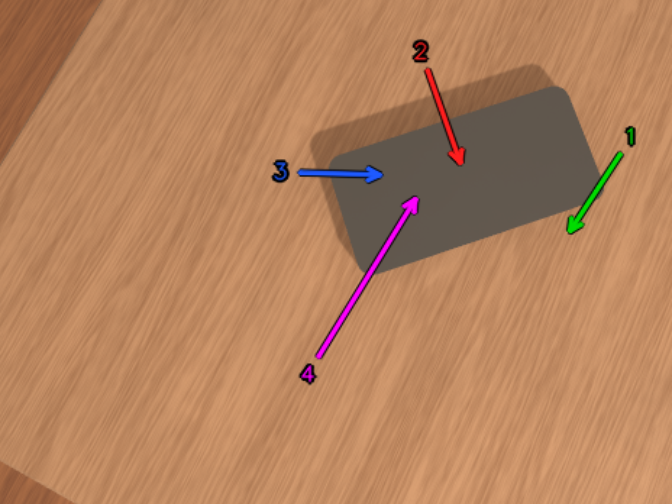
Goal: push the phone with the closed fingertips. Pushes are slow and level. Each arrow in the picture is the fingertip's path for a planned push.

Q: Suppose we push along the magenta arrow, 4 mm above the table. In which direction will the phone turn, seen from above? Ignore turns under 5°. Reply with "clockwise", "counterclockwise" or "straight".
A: clockwise
